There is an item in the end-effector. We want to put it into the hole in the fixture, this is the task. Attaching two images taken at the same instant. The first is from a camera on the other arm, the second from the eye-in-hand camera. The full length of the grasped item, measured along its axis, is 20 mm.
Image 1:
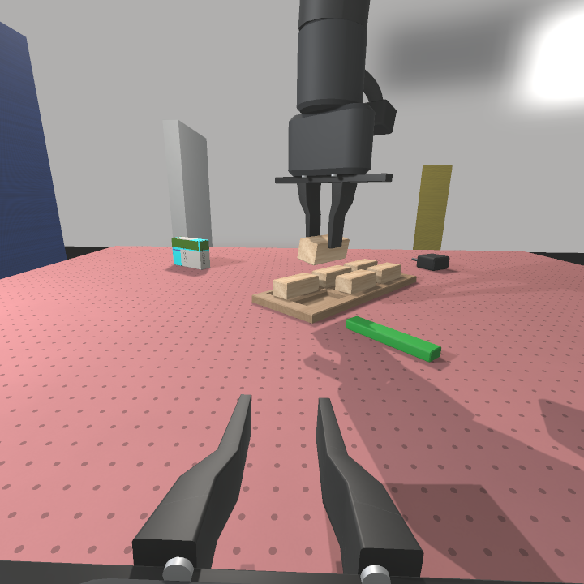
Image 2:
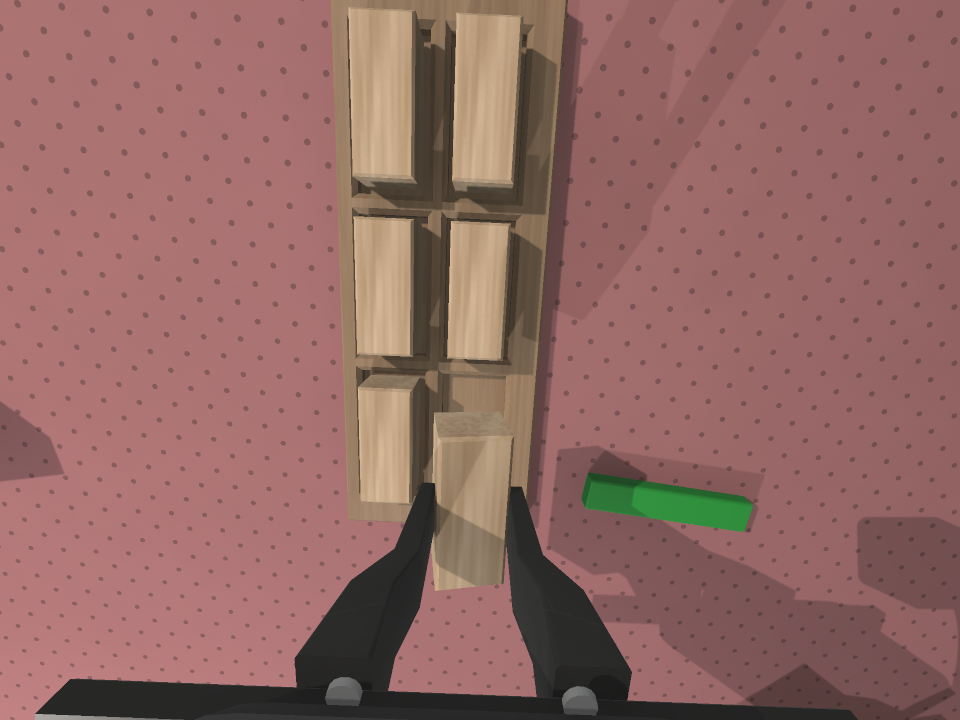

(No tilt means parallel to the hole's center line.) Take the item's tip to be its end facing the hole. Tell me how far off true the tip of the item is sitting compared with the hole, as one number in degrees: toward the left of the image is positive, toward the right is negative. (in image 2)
10.4°
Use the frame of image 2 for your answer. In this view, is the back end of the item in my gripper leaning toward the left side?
No
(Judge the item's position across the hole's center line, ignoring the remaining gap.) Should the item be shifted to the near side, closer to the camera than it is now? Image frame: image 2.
No
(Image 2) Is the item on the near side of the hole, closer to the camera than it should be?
Yes
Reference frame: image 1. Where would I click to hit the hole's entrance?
[320, 297]
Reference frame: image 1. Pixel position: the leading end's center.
[322, 258]
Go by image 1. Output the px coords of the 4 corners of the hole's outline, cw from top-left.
[292, 300], [327, 289], [347, 294], [313, 306]
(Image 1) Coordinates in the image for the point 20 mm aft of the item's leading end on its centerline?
[325, 238]
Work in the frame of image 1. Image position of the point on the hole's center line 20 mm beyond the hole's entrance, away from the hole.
[321, 278]
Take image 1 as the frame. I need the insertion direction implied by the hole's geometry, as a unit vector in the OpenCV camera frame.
[-0.01, 0.96, 0.28]
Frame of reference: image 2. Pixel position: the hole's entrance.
[471, 437]
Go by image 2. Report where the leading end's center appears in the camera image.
[464, 480]
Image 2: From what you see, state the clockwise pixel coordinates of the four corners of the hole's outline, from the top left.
[442, 374], [506, 377], [499, 495], [439, 493]
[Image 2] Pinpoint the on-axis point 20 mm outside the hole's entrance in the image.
[470, 458]
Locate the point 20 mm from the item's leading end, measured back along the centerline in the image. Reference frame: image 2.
[473, 516]
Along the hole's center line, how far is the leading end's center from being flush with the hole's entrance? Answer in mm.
39.1 mm
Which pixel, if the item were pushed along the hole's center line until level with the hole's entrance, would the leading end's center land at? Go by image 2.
[467, 433]
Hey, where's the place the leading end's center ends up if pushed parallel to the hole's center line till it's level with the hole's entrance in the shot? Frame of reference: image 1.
[320, 296]
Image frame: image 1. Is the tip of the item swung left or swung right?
It's swung left.
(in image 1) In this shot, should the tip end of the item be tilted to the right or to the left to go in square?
It should be tilted to the right.
